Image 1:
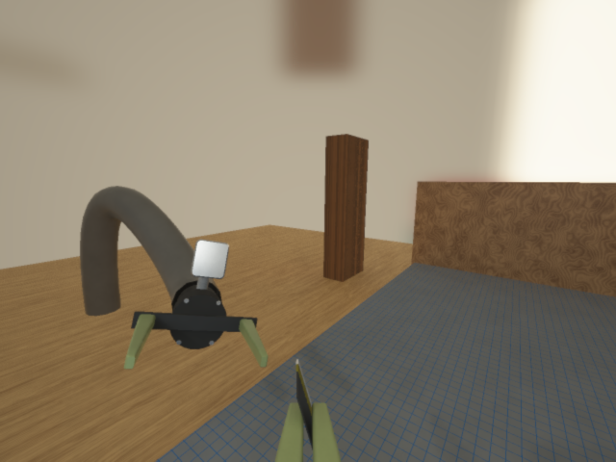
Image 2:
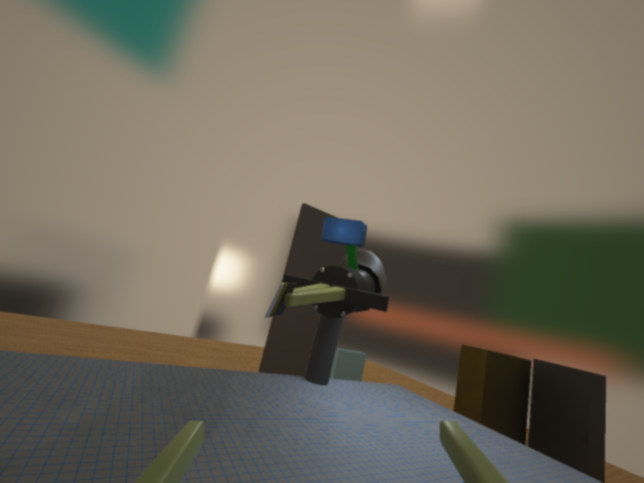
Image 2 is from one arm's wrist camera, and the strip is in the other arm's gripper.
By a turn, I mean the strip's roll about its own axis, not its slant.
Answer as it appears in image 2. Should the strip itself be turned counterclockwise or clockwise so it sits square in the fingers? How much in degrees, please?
Counterclockwise, 17 degrees
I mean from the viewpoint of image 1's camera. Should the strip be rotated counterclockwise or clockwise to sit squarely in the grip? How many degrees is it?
Clockwise, 17 degrees
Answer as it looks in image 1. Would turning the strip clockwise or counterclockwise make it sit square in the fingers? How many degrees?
Clockwise, 17 degrees
